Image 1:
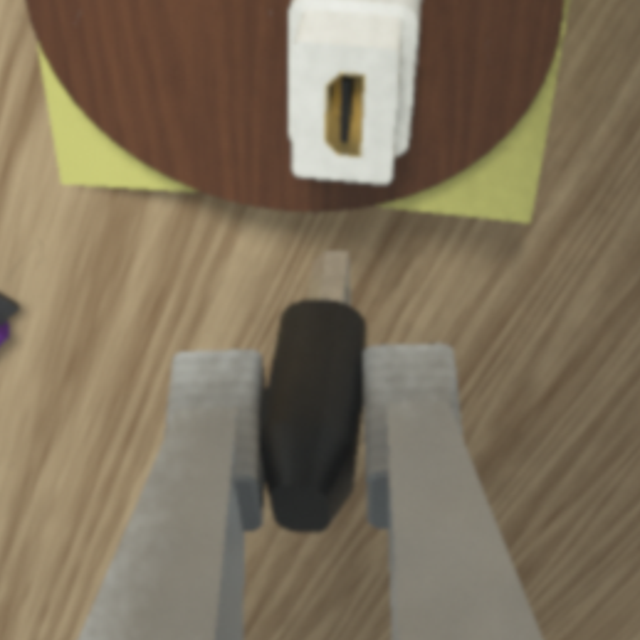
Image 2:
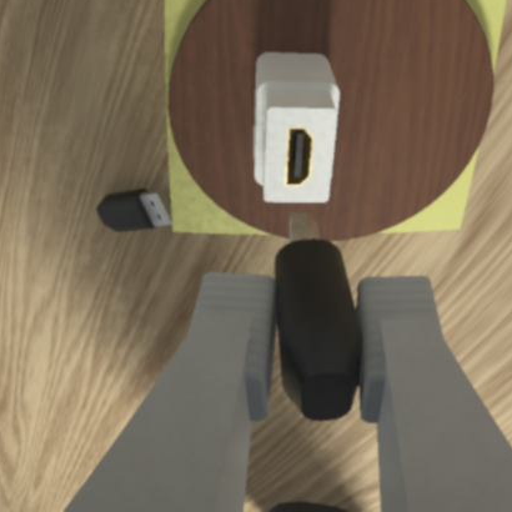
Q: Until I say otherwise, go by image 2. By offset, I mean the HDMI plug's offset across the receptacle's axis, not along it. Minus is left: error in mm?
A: -1.8 mm
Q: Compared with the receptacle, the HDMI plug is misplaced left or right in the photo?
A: Left
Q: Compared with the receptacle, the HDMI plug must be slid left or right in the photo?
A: Right
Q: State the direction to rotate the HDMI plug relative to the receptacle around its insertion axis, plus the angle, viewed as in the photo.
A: clockwise, 3°
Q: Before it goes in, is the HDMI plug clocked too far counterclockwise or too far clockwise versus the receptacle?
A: counterclockwise
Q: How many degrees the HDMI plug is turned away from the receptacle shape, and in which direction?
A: 3° counterclockwise
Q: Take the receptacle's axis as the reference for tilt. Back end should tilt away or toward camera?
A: away
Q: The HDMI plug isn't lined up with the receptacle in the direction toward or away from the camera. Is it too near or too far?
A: Too near
